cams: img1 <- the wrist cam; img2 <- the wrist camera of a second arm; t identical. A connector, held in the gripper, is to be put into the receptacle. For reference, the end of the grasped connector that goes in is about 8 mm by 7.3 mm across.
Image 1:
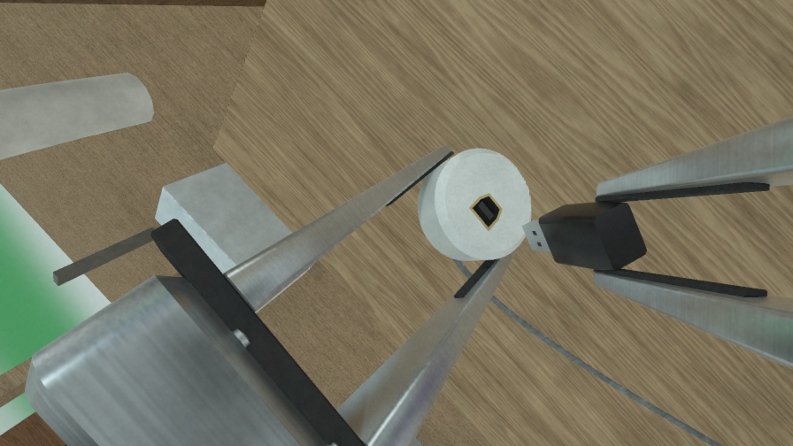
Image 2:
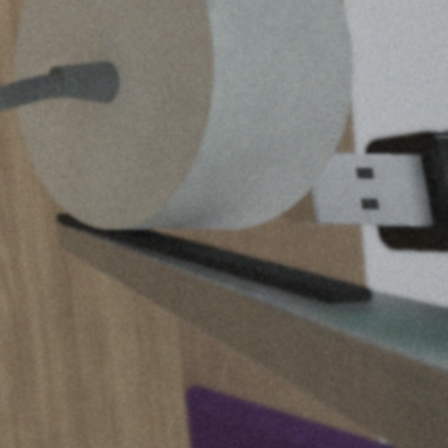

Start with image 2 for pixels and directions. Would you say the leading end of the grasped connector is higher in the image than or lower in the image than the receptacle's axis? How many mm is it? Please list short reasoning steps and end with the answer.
Tip at [291, 188], receptacle at [238, 83]
Gap along the axis ≈ 9.8 mm
Pushed straight in, it lands at [215, 188]
Its miss has a component of 105.2 px toward the bottom of the picture
Scale that way ≈ 8.47 px/mm
Offset = 105.2 / 8.47 = 12.4 mm
Final answer: Lower, 12.4 mm
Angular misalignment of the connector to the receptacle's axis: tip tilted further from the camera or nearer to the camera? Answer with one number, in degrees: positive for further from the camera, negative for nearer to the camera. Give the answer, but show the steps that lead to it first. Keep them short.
Tip at [291, 188]
10 mm back along its center line: [384, 191]
If it were straight, that would be at [369, 189]
The difference has a component of 16.2 px nearer to the camera
At about 8.33 px/mm, that's 16.2 / 8.33 = 1.9 mm
Its rear end leans asin(1.9 / 10) = 11° that way, so its tip points further from the camera
Final answer: 11
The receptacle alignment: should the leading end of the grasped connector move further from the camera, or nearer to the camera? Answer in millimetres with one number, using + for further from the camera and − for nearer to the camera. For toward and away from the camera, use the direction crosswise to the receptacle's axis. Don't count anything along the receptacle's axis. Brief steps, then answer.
Image 2: tip at [291, 188], receptacle at [238, 83]
Image 1: tip at [536, 232], receptacle at [487, 210]
Let g be the gap along the axis, d the offset away from image 2's camera, and s the offset downward in image 2
s ≈ 12.4 mm
In image 2 it looks 5.3 mm out along the axis: 0.76 g - 0.65 d + 0.05 s = 5.3
In image 1 it looks 12.2 mm out along the axis: 0.57 g + 0.78 d + 0.26 s = 12.2
Solving: g = 9.8 mm, d = 4.3 mm
Final answer: -4.3
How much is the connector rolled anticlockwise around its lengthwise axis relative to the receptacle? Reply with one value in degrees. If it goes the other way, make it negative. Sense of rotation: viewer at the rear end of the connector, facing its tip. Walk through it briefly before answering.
Across its tip, its midline runs from [287, 155] to [296, 222]
Matched to the receptacle, that would run from [293, 156] to [289, 221]
So it's rolled about 17° clockwise
Final answer: -17
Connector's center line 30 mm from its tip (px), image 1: [610, 235]
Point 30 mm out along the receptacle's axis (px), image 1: [556, 191]
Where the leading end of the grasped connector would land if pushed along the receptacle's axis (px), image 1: [515, 235]
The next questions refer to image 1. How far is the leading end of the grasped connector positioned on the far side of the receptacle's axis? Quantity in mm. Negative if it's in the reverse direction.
8.7
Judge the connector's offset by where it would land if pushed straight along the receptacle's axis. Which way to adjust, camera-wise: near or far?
Near.
